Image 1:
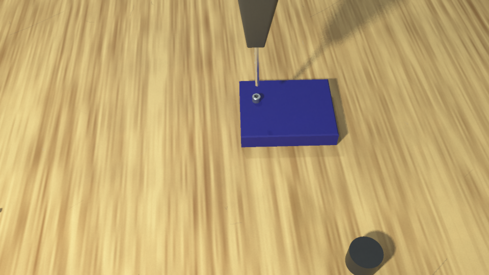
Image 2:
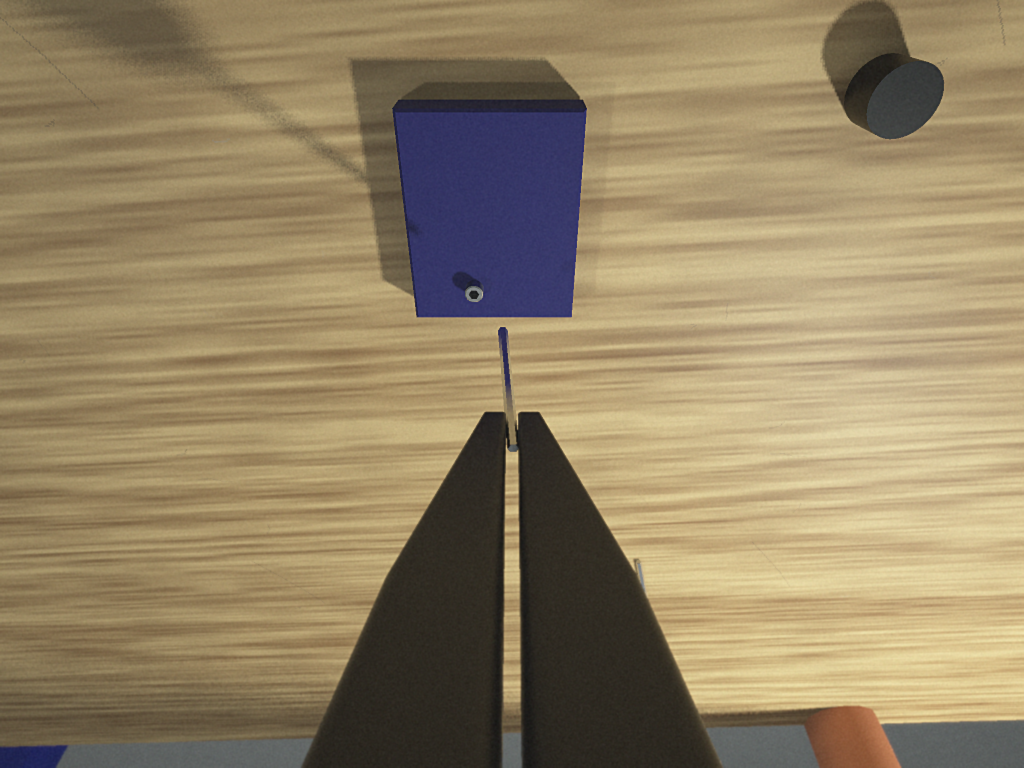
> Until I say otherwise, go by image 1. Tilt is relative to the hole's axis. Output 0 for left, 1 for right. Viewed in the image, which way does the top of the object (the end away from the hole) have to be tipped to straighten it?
1

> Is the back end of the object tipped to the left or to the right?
left

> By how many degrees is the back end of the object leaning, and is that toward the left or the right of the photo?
2°, toward the left.

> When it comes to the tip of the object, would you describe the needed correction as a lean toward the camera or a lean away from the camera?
Toward

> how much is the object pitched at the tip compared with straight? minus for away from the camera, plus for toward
-4°

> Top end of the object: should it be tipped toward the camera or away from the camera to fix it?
away

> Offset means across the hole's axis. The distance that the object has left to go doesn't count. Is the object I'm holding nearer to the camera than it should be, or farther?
It's nearer than it should be.

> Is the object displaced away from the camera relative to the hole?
No
